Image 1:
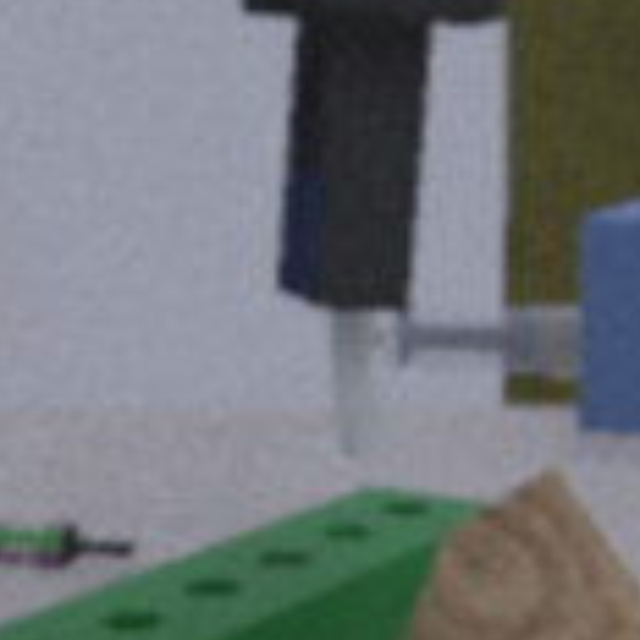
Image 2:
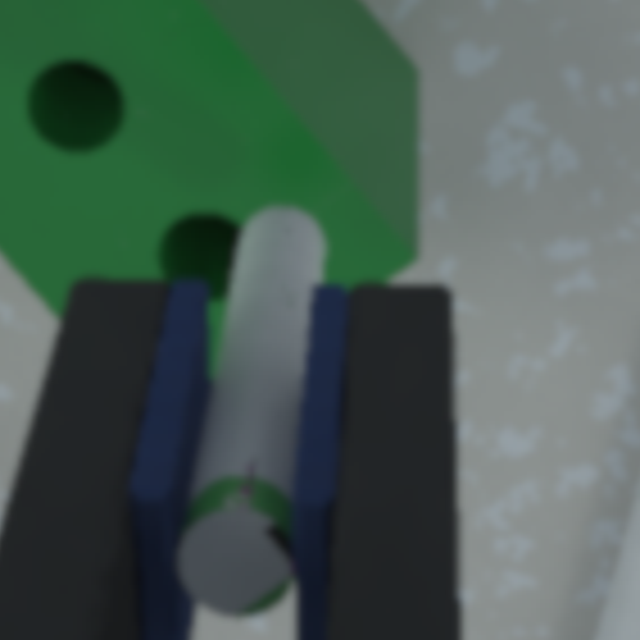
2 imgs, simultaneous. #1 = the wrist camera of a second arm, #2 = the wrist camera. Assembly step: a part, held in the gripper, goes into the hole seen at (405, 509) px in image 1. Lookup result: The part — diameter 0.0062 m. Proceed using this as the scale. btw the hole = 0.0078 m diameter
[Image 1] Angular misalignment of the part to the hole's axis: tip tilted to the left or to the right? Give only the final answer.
Right

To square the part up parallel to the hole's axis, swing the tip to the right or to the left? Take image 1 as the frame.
Left

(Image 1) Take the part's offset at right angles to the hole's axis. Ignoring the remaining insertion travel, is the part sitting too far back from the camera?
Yes.
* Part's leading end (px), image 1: (361, 454)
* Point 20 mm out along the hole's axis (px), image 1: (404, 382)
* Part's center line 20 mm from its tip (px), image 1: (349, 328)
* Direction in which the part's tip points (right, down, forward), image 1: [0.09, 0.98, 0.18]
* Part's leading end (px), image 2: (282, 247)
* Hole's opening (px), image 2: (206, 257)
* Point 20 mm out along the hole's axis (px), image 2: (176, 392)
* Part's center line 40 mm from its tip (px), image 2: (242, 526)
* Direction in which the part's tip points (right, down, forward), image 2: [0.05, -0.17, 0.98]
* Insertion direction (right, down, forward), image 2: [0.07, -0.25, 0.97]
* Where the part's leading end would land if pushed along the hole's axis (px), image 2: (288, 201)
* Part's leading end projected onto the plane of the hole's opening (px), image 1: (362, 501)
